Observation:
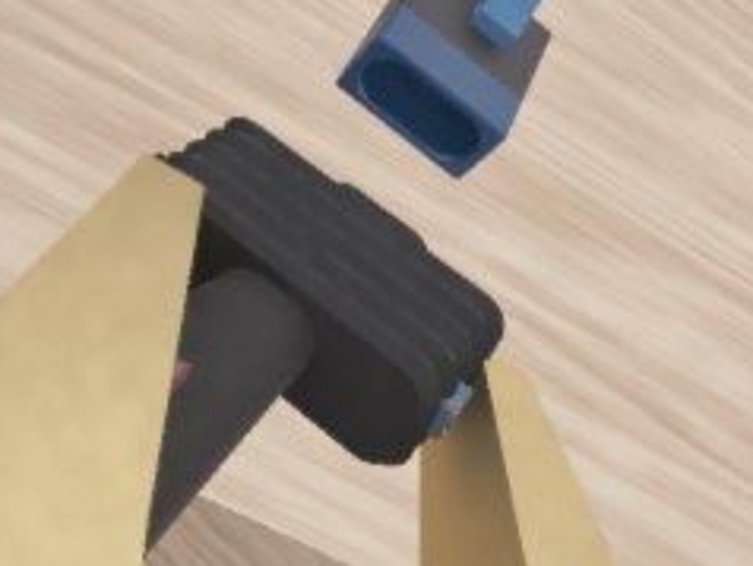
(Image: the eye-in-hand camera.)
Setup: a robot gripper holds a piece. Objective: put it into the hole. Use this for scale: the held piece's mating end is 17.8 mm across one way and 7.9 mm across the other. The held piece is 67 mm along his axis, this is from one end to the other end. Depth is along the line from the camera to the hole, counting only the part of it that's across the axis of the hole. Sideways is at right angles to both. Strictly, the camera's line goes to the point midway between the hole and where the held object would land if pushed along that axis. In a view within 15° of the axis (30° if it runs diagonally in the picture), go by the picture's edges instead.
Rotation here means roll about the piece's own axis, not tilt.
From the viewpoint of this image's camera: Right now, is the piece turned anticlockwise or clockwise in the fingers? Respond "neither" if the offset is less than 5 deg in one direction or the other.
Anticlockwise
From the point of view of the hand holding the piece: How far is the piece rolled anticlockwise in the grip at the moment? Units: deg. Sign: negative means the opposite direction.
19
